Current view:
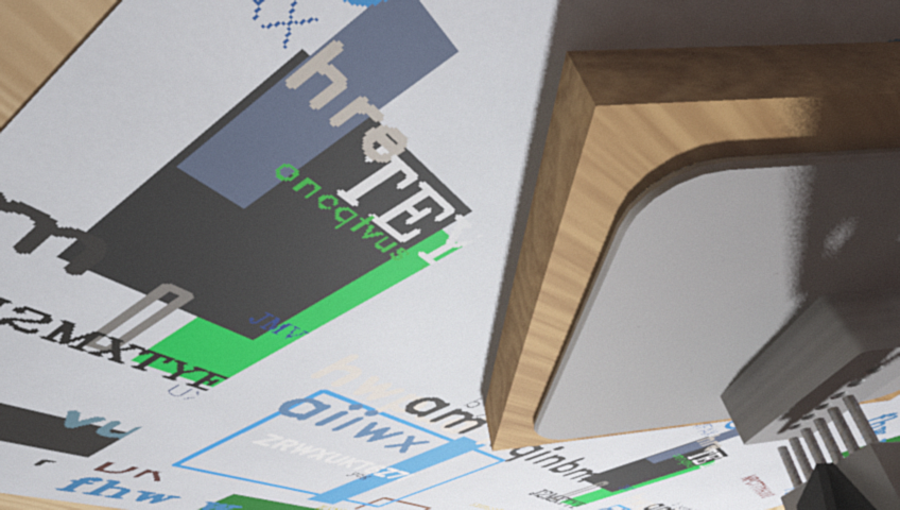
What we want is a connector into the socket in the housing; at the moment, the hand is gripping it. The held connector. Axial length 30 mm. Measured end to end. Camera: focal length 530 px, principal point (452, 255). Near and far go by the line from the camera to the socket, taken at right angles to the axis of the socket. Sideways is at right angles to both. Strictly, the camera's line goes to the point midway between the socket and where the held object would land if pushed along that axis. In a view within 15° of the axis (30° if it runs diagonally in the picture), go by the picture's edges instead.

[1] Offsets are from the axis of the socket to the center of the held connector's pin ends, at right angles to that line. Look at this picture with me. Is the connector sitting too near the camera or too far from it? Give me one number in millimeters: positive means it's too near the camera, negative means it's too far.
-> -2.4 mm
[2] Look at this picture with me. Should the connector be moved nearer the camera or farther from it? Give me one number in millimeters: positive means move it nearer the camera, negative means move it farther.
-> +2.4 mm
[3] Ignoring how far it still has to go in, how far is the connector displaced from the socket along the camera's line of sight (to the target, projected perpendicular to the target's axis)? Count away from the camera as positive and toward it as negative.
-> +2.4 mm
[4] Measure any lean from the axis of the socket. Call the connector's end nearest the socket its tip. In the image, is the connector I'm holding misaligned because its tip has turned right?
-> Yes
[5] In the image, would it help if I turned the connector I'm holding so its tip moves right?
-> No
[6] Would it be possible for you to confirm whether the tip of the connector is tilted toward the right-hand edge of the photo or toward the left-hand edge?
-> It is tilted toward the right-hand edge.
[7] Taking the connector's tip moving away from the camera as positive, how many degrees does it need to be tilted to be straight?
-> -4°
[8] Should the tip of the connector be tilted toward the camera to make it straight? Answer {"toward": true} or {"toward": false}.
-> {"toward": true}
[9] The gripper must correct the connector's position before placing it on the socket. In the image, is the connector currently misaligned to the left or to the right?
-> To the left
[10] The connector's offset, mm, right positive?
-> -5.2 mm
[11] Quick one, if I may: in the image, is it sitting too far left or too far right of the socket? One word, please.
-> left
